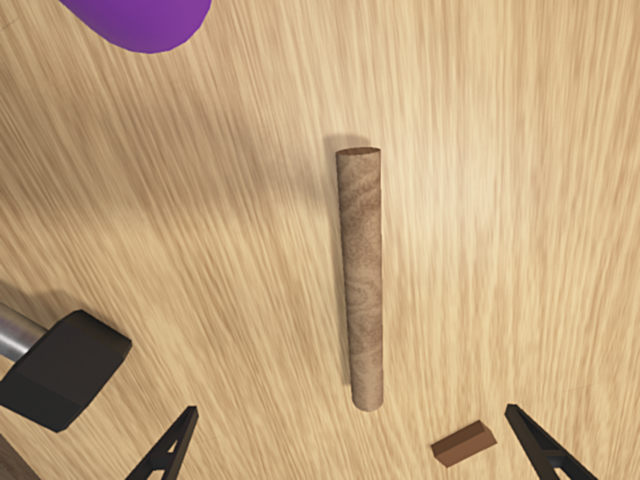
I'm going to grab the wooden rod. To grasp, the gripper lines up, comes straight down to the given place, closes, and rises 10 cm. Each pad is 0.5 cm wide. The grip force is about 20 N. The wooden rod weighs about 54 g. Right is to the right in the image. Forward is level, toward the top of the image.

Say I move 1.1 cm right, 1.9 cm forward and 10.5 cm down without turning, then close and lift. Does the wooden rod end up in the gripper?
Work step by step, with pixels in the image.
Open fingertips: (269, 236) and (442, 235)
Their height above the table: 1.3 cm
Way in: clear.
The fingers overlap it by 1.1 cm from their tips.
Width at the pads: 2.4 cm
Once gripped, the pads press on it about 10° from head-on.
Weight: about 54 g
Center of mass: (363, 296), 4.4 cm horizontally from the middle of where it's gripped
The pads can hold that.
Answer: Yes.

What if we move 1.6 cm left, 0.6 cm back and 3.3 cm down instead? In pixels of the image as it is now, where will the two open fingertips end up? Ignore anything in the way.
(188, 354) and (426, 352)

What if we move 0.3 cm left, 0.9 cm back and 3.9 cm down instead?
(222, 349) and (451, 348)

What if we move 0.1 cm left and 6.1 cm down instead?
(235, 306) and (442, 304)

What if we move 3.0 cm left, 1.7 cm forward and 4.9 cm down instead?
(162, 289) and (392, 288)

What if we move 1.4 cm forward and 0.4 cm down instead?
(195, 370) and (509, 368)

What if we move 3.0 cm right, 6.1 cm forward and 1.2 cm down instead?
(279, 232) and (631, 230)

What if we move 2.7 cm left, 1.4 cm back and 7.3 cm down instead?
(198, 314) and (385, 313)
